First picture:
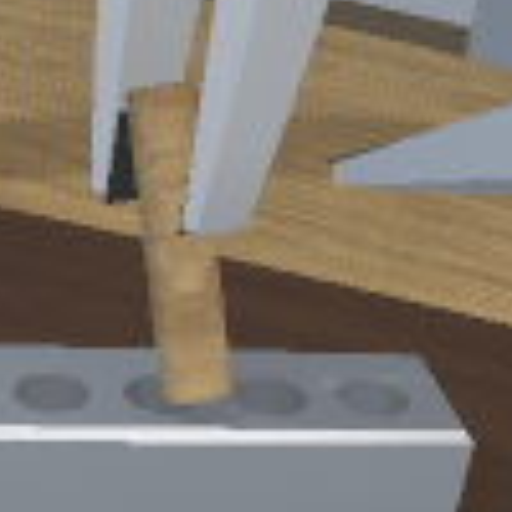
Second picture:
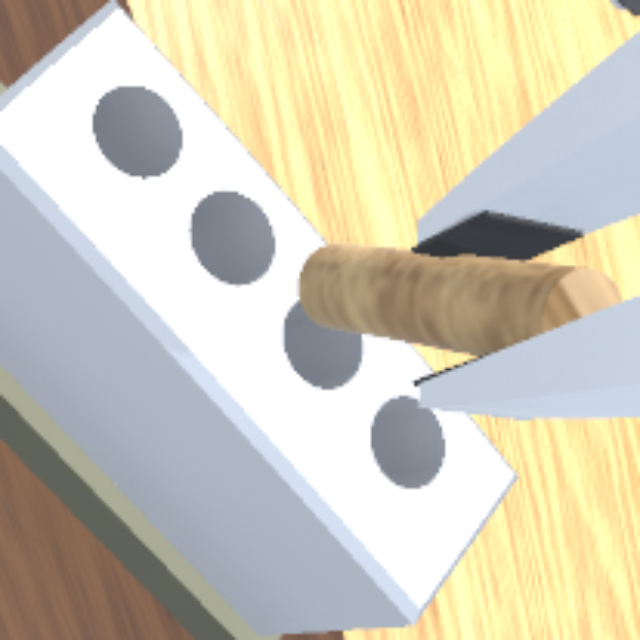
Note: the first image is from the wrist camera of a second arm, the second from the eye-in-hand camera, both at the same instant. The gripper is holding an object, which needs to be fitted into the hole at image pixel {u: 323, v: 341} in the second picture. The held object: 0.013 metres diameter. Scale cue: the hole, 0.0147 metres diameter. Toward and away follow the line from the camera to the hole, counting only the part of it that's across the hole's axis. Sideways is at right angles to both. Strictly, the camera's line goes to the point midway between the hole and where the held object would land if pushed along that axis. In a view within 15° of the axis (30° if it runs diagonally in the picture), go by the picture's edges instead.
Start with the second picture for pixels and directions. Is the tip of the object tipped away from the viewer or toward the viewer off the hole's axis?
Away
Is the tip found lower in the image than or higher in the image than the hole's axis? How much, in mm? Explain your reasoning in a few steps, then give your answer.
Tip at (335, 285), hole at (323, 341)
Gap along the axis ≈ 3.9 mm
Pushed straight in, it lands at (321, 291)
Its miss has a component of 47.9 px toward the top of the picture
Scale that way ≈ 6.56 px/mm
Offset = 47.9 / 6.56 = 7.3 mm
Answer: 7.3 mm higher
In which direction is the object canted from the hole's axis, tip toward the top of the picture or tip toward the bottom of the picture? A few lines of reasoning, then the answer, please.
Tip at (335, 285)
50 mm back along its center line: (548, 316)
If it were straight, that would be at (565, 197)
The difference has a component of 106.6 px toward the bottom of the picture
At about 8.14 px/mm, that's 106.6 / 8.14 = 13.1 mm
Its rear end leans asin(13.1 / 50) = 15° that way, so its tip points toward the top of the picture
Answer: Up
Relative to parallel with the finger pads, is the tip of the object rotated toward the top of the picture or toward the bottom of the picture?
Up
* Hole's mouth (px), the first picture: (162, 394)
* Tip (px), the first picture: (196, 392)
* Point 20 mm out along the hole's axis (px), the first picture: (172, 300)
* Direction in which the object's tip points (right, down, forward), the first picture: [0.11, 0.96, 0.26]
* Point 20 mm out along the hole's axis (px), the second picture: (403, 314)
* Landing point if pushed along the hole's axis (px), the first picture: (194, 410)
